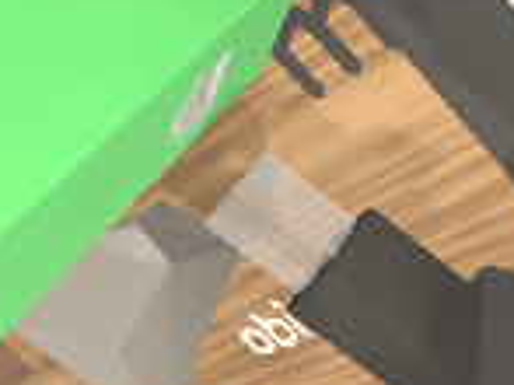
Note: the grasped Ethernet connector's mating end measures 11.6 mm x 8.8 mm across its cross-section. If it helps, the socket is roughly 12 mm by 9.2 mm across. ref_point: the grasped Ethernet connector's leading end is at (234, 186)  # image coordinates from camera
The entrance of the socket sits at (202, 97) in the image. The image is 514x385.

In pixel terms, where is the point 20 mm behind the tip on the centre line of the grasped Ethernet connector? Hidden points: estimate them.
(357, 279)

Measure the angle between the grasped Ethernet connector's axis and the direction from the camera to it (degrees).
89.1 deg

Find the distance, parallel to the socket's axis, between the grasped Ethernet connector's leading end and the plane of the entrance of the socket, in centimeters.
1.0 cm

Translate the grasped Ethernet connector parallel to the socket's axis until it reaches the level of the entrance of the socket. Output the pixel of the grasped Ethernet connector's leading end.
(168, 145)

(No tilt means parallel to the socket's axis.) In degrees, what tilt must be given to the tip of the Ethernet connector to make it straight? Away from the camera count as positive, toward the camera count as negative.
+6.6°

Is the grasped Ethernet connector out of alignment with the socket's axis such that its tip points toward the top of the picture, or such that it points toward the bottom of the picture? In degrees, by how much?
up, 5.5 deg

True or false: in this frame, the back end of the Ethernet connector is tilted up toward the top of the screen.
False
